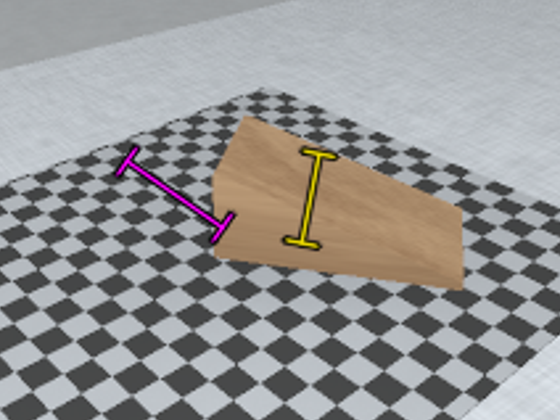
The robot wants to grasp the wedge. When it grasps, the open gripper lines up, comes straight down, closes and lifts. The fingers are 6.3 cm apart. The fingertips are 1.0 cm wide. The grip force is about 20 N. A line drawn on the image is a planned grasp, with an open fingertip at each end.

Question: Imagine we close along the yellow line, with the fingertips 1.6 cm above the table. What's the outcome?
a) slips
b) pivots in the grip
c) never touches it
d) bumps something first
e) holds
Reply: e
